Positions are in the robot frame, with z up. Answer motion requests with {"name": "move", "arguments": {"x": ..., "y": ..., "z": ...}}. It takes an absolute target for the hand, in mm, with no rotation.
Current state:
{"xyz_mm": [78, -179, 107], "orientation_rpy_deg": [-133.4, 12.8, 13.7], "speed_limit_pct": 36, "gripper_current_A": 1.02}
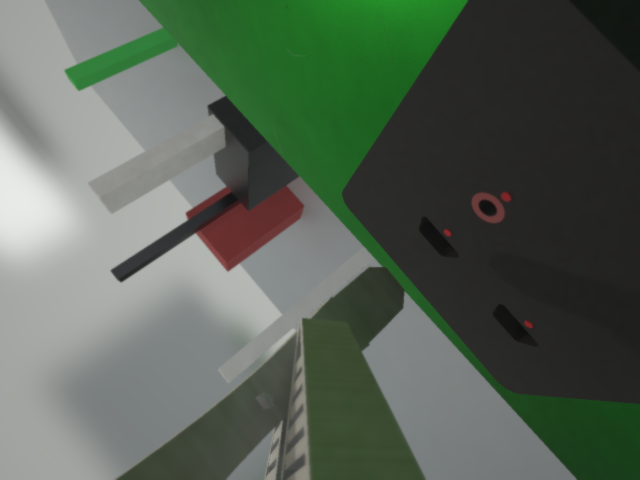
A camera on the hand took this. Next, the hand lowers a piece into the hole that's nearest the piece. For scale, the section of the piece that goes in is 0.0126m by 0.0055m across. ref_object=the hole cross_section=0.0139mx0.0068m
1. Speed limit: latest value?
36%
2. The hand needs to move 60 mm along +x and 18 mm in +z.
{"name": "move", "arguments": {"x": 138, "y": -179, "z": 125}}
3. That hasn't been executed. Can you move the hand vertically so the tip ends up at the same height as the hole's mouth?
{"name": "move", "arguments": {"x": 78, "y": -179, "z": 89}}
